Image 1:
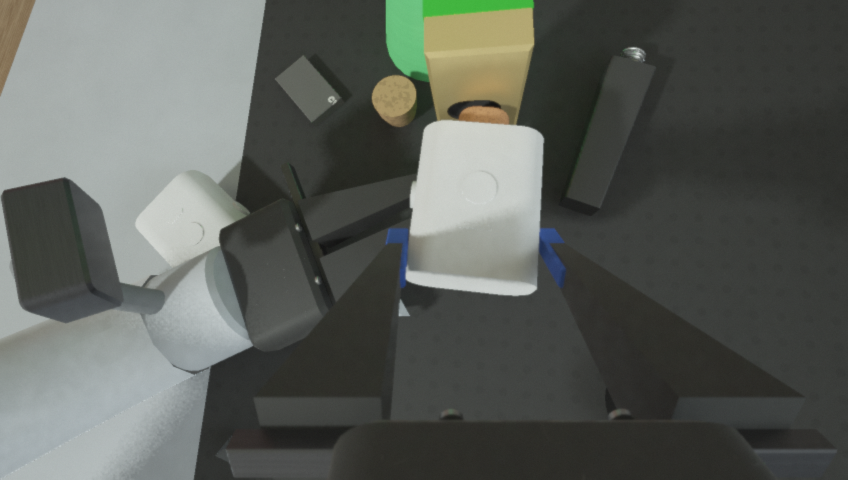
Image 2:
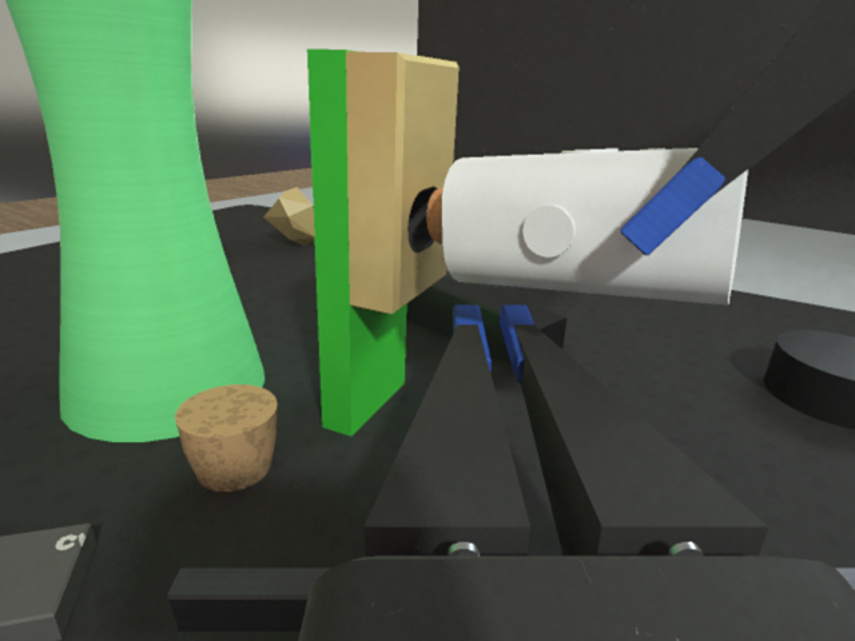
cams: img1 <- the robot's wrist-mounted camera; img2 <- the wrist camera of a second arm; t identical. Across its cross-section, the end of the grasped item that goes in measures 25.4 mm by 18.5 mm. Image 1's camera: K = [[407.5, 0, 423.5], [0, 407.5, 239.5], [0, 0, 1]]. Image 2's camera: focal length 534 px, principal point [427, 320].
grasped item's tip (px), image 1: [484, 117]
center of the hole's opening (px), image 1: [473, 110]
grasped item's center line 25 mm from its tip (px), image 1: [479, 161]
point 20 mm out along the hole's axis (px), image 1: [474, 147]
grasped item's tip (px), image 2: [445, 214]
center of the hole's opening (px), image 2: [425, 219]
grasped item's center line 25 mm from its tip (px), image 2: [514, 216]
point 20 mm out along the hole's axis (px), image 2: [482, 227]
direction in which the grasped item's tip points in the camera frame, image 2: [-0.86, -0.11, 0.50]
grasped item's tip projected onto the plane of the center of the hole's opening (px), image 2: [432, 213]
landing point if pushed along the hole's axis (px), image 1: [483, 108]

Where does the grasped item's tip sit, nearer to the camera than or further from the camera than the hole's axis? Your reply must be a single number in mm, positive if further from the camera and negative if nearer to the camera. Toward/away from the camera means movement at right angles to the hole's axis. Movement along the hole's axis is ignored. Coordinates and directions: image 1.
-1.2

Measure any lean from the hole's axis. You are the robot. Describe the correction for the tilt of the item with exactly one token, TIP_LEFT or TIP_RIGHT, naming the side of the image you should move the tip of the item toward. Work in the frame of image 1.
TIP_LEFT

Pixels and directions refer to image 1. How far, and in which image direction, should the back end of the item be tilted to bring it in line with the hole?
6° to the right

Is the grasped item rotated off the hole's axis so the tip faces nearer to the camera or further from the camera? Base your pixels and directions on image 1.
further

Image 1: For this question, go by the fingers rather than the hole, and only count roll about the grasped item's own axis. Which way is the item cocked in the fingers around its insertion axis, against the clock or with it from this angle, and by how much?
Against the clock, 3°

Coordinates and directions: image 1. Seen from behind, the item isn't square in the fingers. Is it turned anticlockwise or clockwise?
anticlockwise

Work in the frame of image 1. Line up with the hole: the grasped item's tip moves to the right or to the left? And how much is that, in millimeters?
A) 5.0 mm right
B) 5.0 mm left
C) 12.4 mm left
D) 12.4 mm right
B

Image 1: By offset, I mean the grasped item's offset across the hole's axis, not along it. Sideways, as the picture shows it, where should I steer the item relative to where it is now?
Further left

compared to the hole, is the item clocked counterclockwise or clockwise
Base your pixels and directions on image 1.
clockwise

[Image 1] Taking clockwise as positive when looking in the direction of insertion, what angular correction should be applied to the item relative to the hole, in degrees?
-4°

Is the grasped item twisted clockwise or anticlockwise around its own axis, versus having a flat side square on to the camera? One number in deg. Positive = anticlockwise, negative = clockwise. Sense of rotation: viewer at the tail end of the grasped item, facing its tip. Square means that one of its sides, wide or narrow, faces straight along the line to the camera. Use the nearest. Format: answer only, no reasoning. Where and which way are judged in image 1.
-2

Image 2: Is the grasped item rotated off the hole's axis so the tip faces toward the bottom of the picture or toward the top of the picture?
down

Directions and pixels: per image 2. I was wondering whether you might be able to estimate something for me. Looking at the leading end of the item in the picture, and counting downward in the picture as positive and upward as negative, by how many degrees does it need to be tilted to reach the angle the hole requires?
-6°
